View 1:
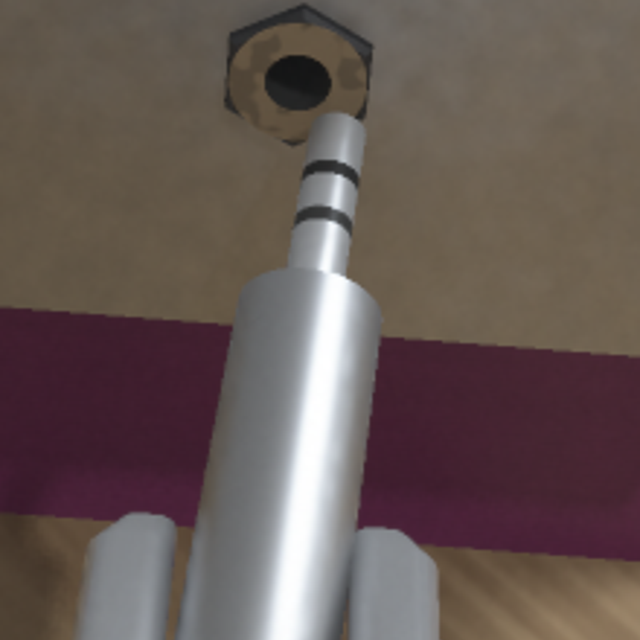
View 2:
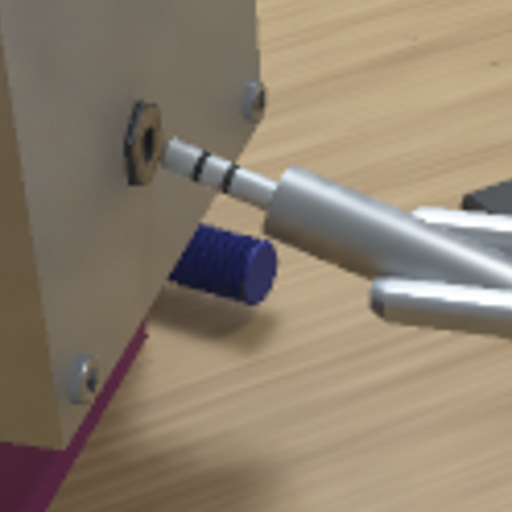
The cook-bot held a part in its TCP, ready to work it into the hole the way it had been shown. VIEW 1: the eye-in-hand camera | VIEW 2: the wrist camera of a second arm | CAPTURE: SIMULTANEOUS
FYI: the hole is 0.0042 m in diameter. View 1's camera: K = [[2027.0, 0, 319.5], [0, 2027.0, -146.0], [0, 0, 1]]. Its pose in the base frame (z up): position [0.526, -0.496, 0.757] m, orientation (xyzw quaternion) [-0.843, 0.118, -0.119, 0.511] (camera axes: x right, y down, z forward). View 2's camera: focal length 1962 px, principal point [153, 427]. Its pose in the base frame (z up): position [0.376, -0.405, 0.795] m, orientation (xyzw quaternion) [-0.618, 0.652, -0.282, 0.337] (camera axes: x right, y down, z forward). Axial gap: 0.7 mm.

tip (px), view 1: [339, 124]
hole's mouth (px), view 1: [297, 82]
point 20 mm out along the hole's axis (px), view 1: [285, 287]
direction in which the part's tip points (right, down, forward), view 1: [0.13, -0.68, 0.73]
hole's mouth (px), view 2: [148, 144]
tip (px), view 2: [164, 151]
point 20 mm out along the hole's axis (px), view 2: [324, 162]
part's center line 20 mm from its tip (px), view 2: [328, 220]
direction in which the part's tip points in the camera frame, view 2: [-0.89, -0.41, 0.19]
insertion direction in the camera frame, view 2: [-0.94, -0.14, 0.32]
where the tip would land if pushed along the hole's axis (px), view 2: [158, 150]
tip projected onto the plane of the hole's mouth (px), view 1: [339, 118]

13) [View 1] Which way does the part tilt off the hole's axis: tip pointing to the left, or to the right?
right

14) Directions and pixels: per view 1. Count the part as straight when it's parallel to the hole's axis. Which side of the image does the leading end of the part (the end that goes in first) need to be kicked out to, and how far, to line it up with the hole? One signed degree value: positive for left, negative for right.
6°

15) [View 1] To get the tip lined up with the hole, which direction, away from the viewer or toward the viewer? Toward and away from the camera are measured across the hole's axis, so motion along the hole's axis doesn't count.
toward

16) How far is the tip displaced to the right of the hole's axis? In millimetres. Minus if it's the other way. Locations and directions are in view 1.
2.7

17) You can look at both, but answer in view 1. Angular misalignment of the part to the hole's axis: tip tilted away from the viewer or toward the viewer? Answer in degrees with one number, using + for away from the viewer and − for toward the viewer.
-16

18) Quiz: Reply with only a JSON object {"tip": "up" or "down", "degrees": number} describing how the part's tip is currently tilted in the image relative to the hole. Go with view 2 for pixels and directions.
{"tip": "up", "degrees": 17}

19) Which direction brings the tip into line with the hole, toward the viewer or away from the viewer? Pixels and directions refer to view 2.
toward
